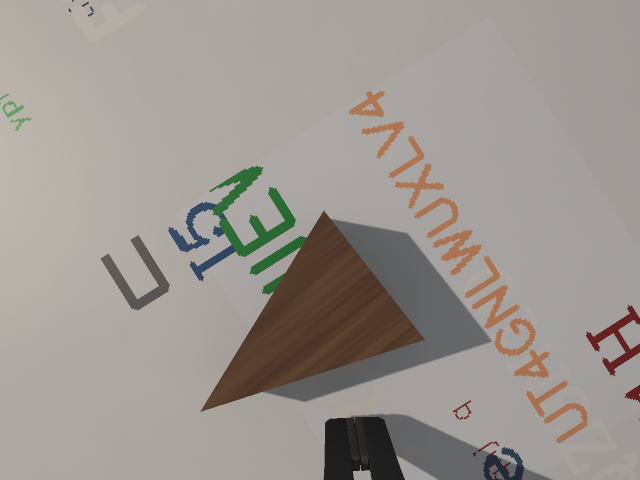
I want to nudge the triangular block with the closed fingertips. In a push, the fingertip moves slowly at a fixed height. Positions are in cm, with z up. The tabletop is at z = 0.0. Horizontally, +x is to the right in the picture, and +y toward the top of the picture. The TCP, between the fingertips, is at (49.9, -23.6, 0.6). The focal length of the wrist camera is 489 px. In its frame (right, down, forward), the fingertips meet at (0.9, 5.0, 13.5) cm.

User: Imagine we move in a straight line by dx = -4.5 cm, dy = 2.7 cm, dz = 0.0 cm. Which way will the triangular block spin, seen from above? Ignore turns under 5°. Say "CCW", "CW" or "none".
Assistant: CW
